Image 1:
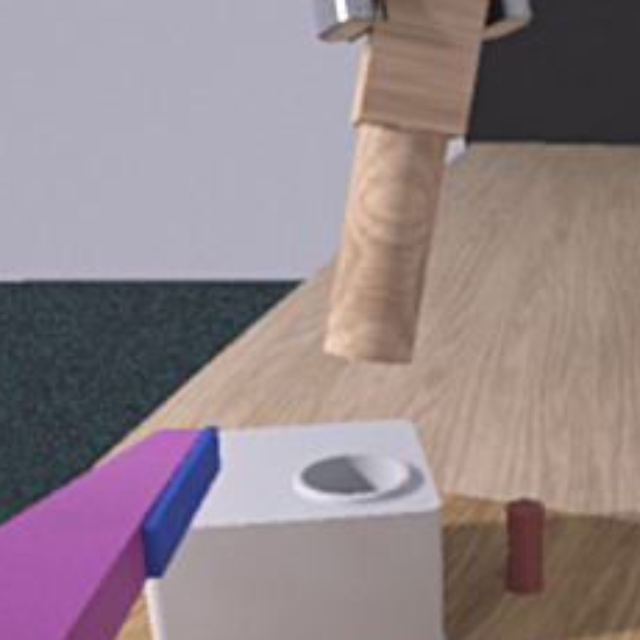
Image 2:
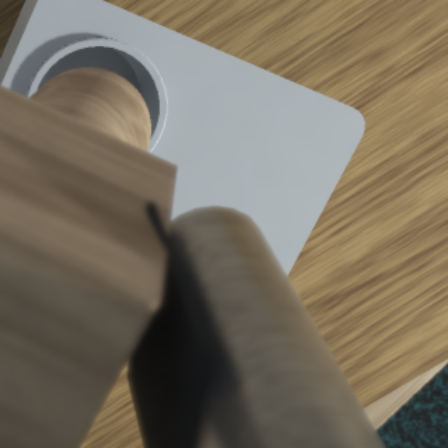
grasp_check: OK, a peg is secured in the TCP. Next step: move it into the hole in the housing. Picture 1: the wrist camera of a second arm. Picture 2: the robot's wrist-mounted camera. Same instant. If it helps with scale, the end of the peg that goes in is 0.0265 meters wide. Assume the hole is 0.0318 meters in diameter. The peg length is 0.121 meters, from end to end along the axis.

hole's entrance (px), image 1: (352, 473)
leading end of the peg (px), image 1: (367, 355)
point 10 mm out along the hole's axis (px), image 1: (351, 443)
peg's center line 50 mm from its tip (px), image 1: (394, 189)
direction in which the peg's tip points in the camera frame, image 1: [-0.17, 0.97, 0.19]
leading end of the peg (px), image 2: (87, 129)
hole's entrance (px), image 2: (96, 109)
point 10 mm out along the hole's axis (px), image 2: (101, 114)
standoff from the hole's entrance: 36.6 mm
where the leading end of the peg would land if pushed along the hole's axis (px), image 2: (68, 110)
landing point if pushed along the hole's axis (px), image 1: (372, 469)

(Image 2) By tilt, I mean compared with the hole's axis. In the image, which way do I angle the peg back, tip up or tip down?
Tip down

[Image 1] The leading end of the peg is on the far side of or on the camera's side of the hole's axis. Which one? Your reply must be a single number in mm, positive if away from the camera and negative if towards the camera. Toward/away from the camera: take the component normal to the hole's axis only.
3.2

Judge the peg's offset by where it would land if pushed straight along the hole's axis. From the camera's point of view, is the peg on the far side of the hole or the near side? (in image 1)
The far side
